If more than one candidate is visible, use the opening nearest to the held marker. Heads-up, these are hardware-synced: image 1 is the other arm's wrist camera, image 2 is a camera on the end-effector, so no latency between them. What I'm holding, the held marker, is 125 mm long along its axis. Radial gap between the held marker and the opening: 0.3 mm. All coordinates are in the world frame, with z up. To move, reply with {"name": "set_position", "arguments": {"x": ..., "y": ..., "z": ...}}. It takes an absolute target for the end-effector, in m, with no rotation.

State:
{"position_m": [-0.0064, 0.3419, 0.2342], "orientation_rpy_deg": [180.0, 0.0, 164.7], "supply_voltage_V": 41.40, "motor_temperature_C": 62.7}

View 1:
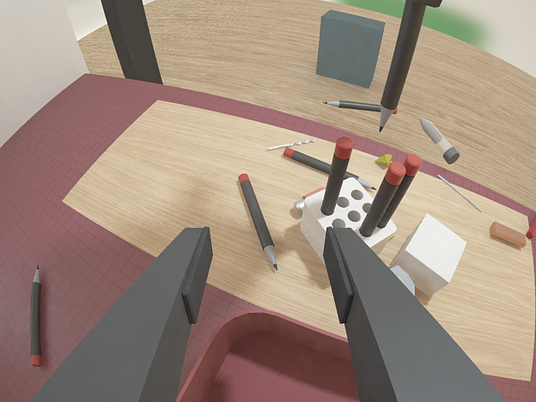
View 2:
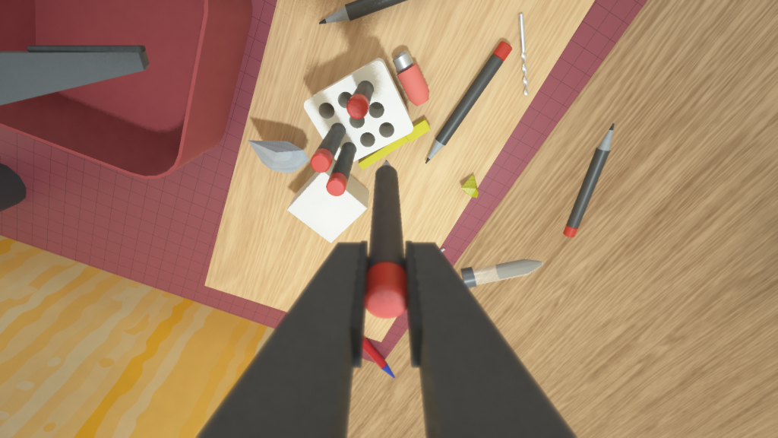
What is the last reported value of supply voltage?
41.40 V

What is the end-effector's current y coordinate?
0.3419 m

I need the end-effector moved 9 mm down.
{"name": "set_position", "arguments": {"x": -0.0064, "y": 0.3419, "z": 0.2252}}
